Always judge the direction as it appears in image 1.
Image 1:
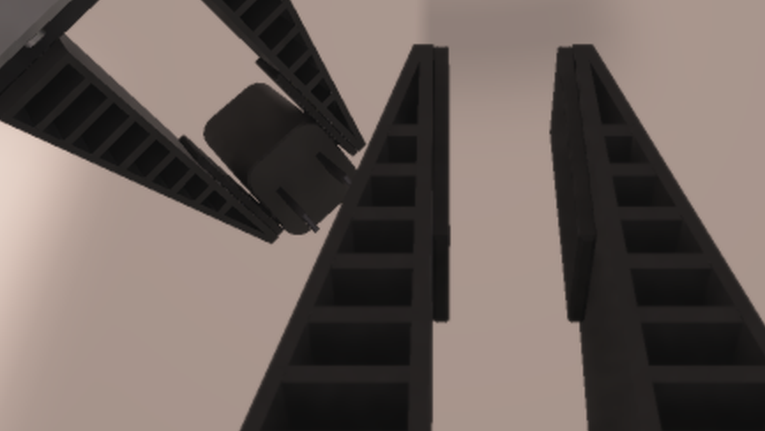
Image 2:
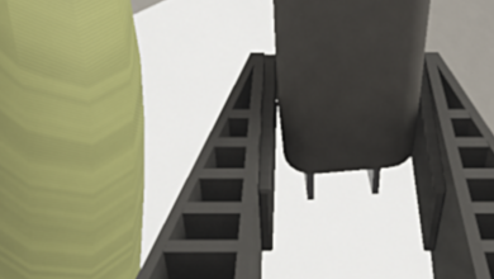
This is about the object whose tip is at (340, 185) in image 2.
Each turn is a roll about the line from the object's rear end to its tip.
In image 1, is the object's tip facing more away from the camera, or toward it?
Toward

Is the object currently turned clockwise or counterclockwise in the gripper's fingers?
Clockwise

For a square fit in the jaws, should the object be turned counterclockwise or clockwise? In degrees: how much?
6 degrees counterclockwise
